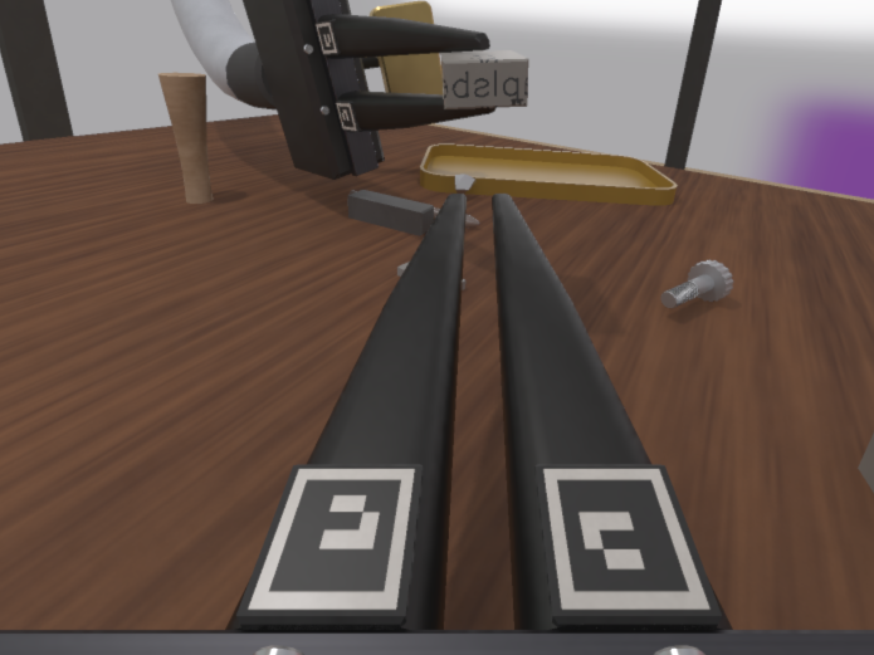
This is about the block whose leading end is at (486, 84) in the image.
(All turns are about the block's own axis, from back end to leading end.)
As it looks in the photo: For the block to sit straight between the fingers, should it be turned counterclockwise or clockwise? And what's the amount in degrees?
Counterclockwise, 7 deg
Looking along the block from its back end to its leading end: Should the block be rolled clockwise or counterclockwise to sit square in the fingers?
Clockwise
